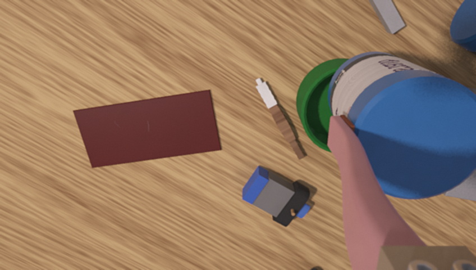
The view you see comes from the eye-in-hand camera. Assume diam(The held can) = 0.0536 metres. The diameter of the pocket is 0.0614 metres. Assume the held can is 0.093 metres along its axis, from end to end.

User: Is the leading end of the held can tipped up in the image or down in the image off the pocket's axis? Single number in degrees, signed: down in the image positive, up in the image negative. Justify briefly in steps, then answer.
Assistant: Leading end at [369, 93]
50 mm back along its center line: [390, 114]
If it were straight, that would be at [400, 117]
The difference has a component of 2.7 px up in the image
At about 1.87 px/mm, that's 2.7 / 1.87 = 1.4 mm
Its tail end leans asin(1.4 / 50) = 2° that way, so its leading end points down in the image
Final answer: 2
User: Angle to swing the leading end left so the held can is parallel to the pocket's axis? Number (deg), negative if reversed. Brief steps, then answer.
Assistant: Leading end at [369, 93]
50 mm back along its center line: [390, 114]
If it were straight, that would be at [400, 117]
The difference has a component of 9.6 px left
At about 1.95 px/mm, that's 9.6 / 1.95 = 4.9 mm
Its tail end leans asin(4.9 / 50) = 6° that way, so its leading end points right
Final answer: 6
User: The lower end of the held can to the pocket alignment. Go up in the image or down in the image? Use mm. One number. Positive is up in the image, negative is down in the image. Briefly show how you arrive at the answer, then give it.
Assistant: Leading end at [369, 93], pocket at [348, 111]
Gap along the axis ≈ 28.8 mm
Pushed straight in, it lands at [357, 83]
Its miss has a component of 28.7 px up in the image
Scale that way ≈ 1.33 px/mm
Offset = 28.7 / 1.33 = 21.6 mm
Final answer: -21.6
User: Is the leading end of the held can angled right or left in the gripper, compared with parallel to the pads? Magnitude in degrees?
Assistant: 8° right
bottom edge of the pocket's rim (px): [343, 149]
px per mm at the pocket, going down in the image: 1.3
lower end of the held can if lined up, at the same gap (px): [359, 124]
